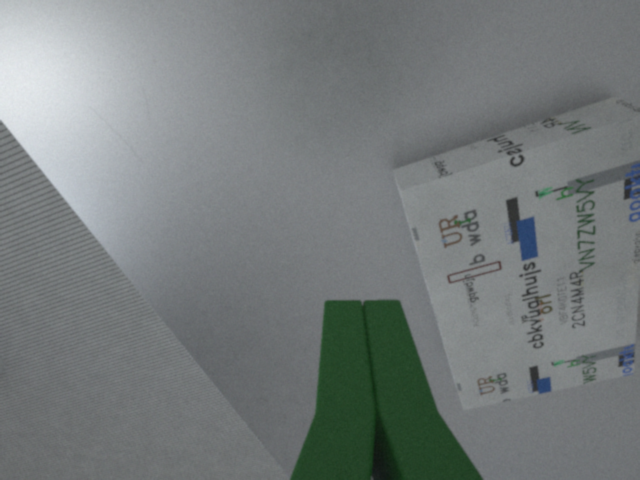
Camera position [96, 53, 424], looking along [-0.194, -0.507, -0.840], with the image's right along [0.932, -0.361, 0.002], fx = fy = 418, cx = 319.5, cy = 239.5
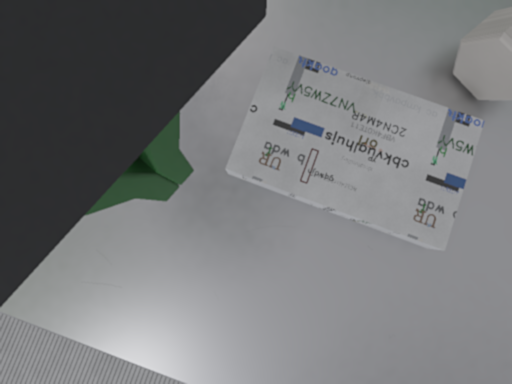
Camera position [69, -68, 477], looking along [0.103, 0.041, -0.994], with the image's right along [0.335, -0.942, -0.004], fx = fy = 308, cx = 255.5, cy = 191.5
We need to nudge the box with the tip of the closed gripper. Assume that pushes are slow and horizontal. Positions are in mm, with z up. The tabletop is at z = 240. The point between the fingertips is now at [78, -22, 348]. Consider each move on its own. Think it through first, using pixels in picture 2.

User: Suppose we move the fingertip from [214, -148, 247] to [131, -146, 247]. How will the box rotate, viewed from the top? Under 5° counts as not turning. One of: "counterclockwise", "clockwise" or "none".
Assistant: Center of mass: [351, 148]
Path: [415, 84] to [382, 183]
Looking along the push, its line passes 31 mm left of the center of mass.
Pushing on the left turns it clockwise.
Answer: clockwise

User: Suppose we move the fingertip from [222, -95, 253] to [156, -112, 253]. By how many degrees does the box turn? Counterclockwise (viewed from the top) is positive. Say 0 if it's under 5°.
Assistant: Center of mass: [351, 148]
Path: [356, 48] to [351, 134]
Looking along the push, its line passes 1 mm right of the center of mass.
That leaves almost no lever to turn it.
Answer: 0

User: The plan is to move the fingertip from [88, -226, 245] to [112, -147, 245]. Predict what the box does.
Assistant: Center of mass: [351, 148]
Path: [468, 274] to [375, 207]
Looking along the push, its line passes 24 mm left of the center of mass.
Pushing on the left turns it clockwise.
Answer: It slides, and turns clockwise by about 10° (seen from above).
